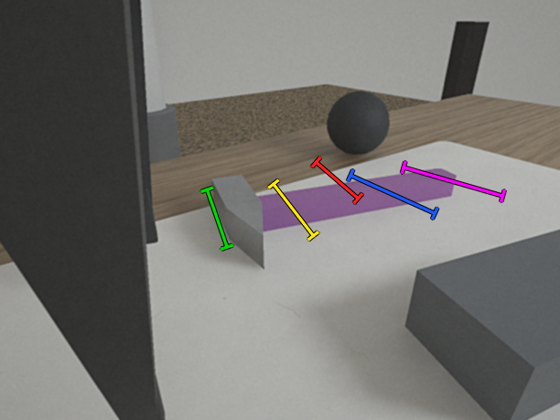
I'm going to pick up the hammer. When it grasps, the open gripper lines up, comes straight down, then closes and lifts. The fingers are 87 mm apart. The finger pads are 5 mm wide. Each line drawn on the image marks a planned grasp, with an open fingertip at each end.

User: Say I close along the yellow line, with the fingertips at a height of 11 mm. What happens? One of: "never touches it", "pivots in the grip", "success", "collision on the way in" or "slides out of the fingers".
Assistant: success
